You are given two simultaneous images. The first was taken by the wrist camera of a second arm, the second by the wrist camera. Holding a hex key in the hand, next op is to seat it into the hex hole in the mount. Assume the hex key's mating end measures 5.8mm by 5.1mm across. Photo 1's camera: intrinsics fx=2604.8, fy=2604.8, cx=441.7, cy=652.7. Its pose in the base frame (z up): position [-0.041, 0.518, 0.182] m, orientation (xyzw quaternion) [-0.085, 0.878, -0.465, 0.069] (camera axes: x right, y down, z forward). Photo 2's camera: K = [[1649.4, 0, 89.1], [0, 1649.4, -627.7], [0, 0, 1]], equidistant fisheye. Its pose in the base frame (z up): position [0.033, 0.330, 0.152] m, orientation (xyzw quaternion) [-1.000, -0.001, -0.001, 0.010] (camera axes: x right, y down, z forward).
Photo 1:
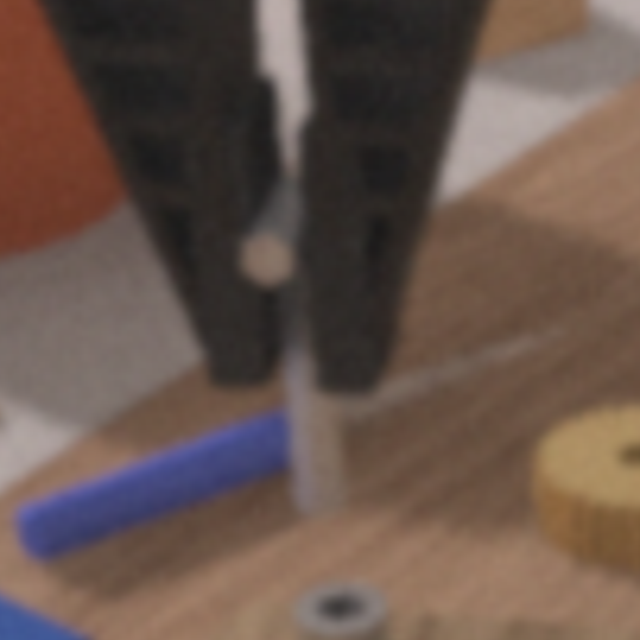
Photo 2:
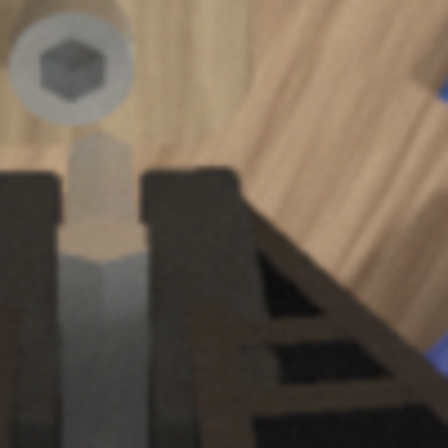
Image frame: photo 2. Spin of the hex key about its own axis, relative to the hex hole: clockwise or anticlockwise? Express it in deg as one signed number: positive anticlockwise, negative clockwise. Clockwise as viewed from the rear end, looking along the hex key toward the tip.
0
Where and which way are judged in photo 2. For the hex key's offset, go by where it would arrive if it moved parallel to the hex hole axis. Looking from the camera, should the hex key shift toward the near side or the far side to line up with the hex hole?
Near side
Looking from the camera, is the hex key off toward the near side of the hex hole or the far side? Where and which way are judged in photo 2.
Far side
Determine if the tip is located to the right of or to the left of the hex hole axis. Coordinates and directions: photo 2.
right
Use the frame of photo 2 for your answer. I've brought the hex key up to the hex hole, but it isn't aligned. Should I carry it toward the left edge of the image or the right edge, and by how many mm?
The left edge, 2 mm
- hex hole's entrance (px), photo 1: (341, 607)
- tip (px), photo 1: (321, 507)
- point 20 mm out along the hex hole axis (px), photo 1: (329, 458)
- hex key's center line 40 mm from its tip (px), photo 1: (296, 185)
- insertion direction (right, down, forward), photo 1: [0.04, 0.83, 0.56]
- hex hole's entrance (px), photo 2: (72, 70)
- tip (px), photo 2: (100, 159)
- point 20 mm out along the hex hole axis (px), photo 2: (70, 170)
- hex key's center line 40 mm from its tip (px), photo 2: (105, 441)
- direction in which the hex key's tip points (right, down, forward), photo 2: [0.00, 0.02, 1.00]
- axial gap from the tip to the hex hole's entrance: 12 mm
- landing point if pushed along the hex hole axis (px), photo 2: (99, 102)
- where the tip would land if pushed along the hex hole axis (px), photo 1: (328, 591)
